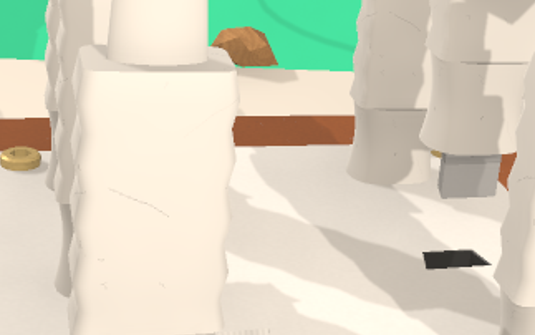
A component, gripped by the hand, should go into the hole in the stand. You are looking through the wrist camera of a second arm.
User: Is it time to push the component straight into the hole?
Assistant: Yes. It's lined up and straight, so push it straight in.
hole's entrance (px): (453, 258)
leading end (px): (463, 192)
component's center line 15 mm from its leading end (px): (475, 102)
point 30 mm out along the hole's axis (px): (478, 82)
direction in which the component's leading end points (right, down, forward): [-0.13, 0.94, 0.32]
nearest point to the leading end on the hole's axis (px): (462, 192)
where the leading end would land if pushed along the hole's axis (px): (454, 258)
